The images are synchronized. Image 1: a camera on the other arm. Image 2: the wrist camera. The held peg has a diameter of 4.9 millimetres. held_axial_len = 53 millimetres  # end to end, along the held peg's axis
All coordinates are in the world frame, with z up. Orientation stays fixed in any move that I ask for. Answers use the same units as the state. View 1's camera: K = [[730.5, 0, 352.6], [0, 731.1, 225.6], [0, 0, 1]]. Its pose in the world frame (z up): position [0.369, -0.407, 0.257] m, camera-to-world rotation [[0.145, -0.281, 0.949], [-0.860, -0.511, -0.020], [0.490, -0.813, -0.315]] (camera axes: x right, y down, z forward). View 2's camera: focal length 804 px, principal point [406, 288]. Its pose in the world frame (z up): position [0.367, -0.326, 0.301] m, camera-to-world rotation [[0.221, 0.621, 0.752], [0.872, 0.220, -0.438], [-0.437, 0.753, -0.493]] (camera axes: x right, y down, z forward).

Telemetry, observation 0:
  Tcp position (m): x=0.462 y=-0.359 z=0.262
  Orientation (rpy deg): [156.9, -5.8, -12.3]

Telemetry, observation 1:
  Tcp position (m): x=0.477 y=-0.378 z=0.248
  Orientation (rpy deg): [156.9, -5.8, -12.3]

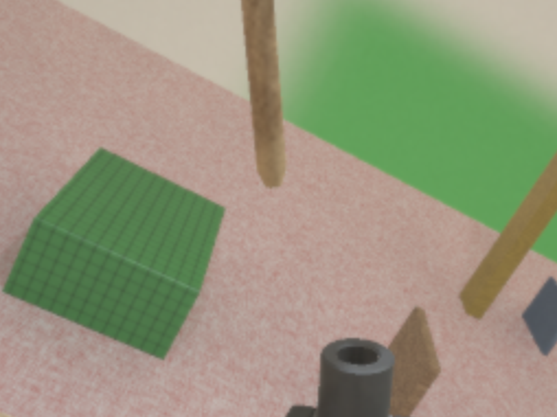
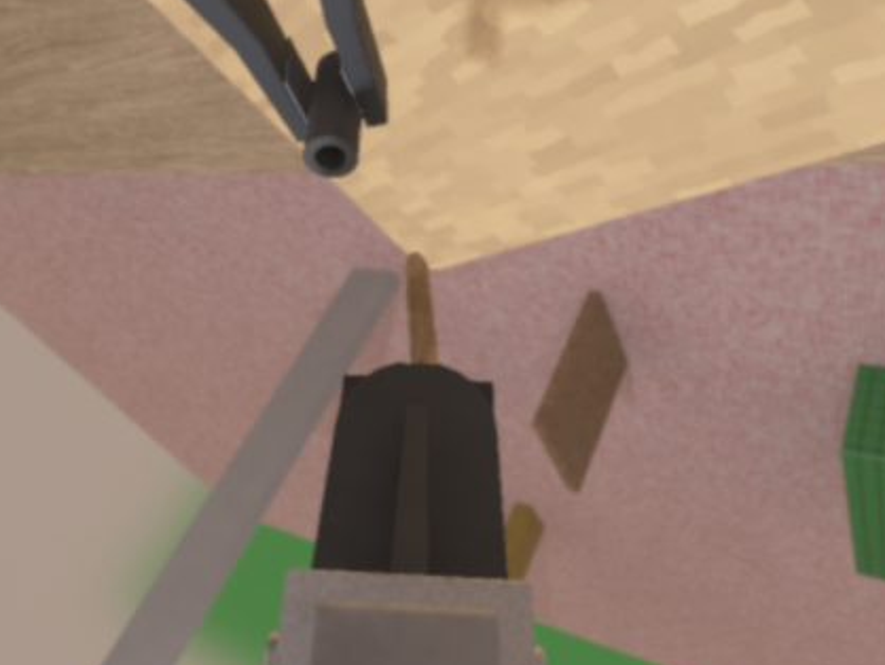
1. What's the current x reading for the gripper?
0.477

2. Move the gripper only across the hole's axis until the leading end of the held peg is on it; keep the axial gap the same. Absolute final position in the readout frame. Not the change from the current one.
x=0.469 y=-0.393 z=0.255
